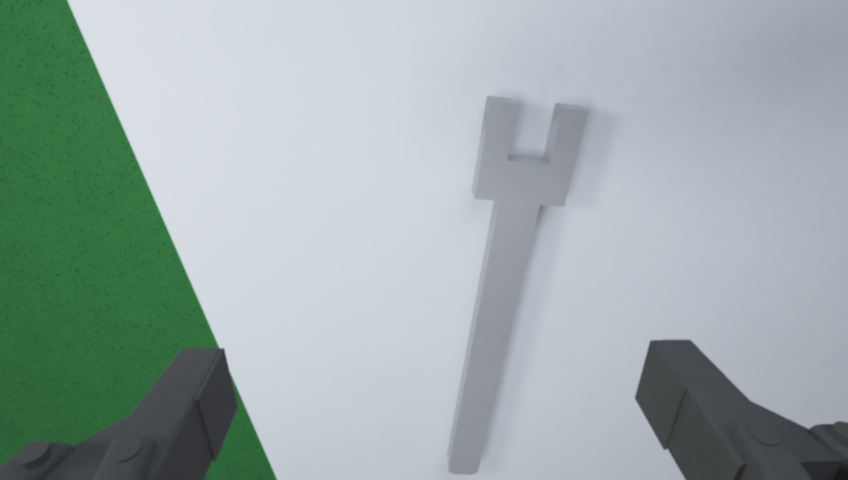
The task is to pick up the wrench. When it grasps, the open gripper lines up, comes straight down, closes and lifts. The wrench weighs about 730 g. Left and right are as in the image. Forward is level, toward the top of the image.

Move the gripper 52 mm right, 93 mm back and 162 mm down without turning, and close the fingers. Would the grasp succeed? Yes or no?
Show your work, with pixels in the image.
Open fingertips: (427, 305) and (581, 303)
Their height above the table: 7 mm
Way in: clear.
The fingers overlap it by 6 mm from their tips.
Width at the pads: 23 mm
Once gripped, the pads press on it about 5° from head-on.
Weight: about 730 g
Center of mass: (495, 304), 1 mm horizontally from the middle of where it's gripped
The pads can hold that.
Answer: Yes

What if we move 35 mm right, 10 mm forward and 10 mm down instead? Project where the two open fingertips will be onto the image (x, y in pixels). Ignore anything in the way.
(385, 314) and (773, 308)

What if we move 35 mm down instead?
(269, 293) and (591, 289)

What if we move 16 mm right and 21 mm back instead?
(312, 439) and (688, 430)

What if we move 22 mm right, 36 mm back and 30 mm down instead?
(350, 397) and (645, 391)

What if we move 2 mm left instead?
(224, 378) and (635, 370)

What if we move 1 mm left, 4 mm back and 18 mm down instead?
(252, 343) and (607, 336)
